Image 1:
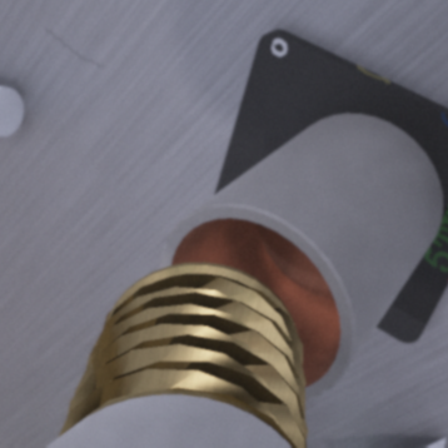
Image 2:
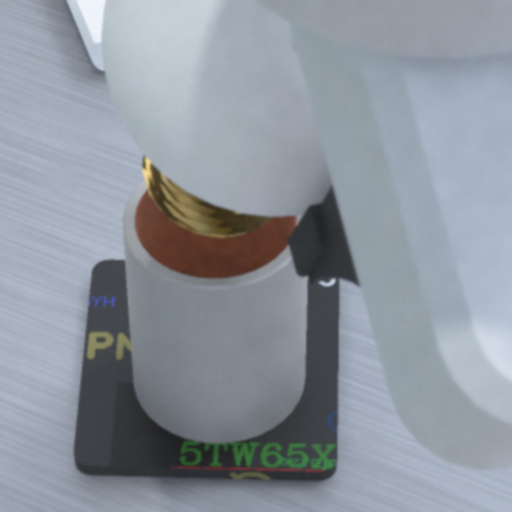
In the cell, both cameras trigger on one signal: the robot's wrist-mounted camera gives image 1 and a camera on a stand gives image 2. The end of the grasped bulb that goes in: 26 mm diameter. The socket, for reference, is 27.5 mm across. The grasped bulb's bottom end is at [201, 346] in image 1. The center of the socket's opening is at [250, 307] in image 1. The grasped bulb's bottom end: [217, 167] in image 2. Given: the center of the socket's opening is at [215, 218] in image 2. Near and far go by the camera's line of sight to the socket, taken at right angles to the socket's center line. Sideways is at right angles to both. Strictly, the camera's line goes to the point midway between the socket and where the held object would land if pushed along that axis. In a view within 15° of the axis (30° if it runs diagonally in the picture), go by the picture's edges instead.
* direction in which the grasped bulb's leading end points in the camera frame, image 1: [0.00, -0.33, 0.94]
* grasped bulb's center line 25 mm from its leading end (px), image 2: [241, 114]

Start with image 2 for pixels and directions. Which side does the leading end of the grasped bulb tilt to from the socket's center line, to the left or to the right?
left

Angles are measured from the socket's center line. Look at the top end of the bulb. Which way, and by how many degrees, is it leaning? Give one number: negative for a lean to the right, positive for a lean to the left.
-9°

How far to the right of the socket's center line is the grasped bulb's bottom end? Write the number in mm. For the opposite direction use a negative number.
0
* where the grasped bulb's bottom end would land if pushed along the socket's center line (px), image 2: [218, 214]

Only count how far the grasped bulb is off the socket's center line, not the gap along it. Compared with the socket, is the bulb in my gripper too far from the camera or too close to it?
It's too far from the camera.

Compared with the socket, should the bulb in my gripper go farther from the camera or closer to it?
It should go closer to the camera.
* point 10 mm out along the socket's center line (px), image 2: [214, 176]
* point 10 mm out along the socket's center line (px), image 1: [212, 346]

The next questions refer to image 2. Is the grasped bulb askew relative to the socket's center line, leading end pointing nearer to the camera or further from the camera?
further
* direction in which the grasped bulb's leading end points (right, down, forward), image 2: [-0.11, 0.19, 0.98]
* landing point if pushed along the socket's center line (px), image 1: [245, 301]
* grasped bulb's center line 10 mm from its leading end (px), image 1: [193, 397]
